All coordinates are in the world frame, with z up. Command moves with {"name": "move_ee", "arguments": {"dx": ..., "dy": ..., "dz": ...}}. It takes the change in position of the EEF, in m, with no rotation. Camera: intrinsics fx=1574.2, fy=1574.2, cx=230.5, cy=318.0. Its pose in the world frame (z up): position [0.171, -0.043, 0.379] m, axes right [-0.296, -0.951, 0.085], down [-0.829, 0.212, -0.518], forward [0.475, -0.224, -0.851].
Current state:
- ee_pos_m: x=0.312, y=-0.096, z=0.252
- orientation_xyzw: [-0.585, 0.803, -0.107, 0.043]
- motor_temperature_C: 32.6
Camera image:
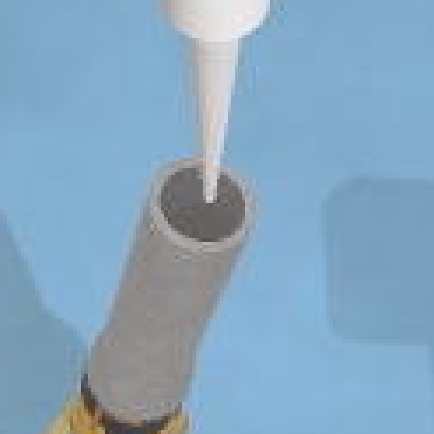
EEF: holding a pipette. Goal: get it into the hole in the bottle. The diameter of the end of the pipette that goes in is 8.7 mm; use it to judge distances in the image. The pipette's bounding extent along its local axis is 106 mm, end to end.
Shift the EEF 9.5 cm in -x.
{"name": "move_ee", "arguments": {"dx": -0.095, "dy": 0.000, "dz": 0.000}}
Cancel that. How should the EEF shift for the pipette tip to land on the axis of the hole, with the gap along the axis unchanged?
{"name": "move_ee", "arguments": {"dx": 0.002, "dy": -0.001, "dz": 0.000}}
